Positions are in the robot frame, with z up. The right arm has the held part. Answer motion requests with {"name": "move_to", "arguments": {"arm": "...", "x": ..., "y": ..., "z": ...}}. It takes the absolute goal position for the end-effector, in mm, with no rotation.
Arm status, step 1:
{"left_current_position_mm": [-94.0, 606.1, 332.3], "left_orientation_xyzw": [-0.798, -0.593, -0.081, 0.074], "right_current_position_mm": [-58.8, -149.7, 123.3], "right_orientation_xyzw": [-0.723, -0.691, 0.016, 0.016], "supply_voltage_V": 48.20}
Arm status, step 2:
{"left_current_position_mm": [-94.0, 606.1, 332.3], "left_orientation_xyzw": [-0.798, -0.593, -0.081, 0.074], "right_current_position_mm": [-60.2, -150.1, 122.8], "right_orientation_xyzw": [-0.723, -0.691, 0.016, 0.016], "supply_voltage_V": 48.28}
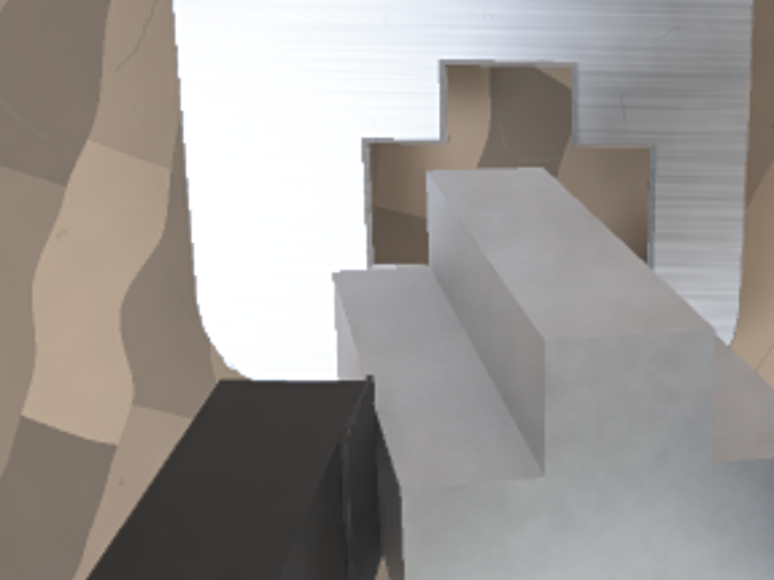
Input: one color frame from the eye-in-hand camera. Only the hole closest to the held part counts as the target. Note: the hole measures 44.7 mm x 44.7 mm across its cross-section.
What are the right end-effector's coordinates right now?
[-60.2, -150.1, 122.8]

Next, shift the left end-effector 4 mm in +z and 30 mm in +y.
{"name": "move_to", "arguments": {"arm": "left", "x": -94.0, "y": 636.1, "z": 336.3}}

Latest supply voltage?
48.28 V
